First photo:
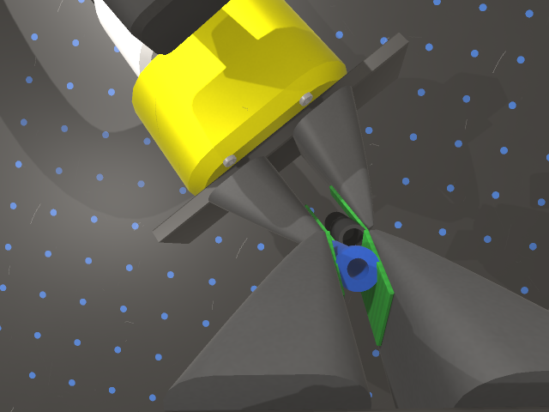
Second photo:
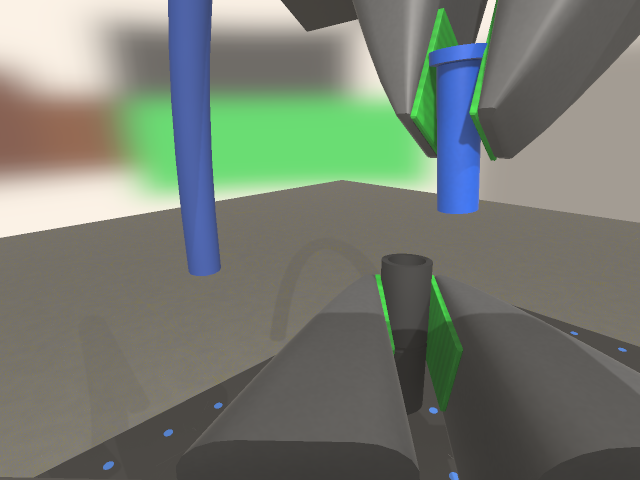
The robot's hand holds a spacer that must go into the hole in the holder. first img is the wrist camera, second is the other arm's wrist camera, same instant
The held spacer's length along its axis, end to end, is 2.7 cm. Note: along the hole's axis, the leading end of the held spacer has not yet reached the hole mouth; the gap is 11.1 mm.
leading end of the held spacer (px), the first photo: [333, 252]
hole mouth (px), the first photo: [353, 239]
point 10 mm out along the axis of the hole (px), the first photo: [361, 246]
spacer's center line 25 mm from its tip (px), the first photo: [355, 267]
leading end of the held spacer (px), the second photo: [457, 208]
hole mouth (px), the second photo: [406, 260]
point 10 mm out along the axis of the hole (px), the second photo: [409, 211]
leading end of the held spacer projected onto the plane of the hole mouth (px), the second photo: [452, 266]
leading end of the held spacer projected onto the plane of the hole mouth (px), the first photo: [327, 244]
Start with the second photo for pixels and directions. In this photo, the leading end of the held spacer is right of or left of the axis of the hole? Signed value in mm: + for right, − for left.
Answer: +8.7
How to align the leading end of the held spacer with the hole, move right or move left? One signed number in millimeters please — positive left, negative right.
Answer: +8.7
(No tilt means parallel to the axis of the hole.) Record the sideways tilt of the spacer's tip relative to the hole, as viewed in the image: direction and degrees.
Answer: Right, 4°
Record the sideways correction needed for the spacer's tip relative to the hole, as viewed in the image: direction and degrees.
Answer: Left, 4°
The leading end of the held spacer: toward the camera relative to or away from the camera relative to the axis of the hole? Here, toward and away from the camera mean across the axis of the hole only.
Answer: toward
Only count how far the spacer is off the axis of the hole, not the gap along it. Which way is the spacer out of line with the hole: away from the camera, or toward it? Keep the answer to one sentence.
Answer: It is out of line toward the camera.
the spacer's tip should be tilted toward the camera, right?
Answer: yes
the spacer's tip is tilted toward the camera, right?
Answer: no
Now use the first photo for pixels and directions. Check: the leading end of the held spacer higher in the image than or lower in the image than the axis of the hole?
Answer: lower
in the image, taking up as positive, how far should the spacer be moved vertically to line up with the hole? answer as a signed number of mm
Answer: +1.5 mm
